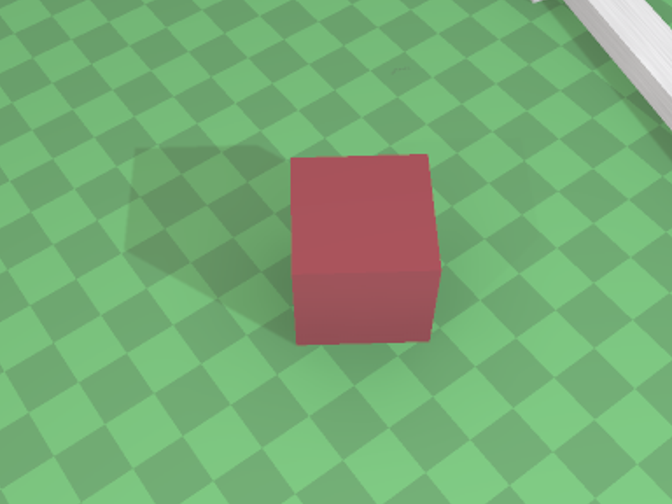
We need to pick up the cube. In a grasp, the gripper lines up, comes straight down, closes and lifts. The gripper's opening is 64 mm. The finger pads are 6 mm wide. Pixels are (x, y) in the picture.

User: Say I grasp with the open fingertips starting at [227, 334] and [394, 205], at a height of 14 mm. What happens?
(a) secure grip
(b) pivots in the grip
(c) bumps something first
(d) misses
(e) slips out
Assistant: c
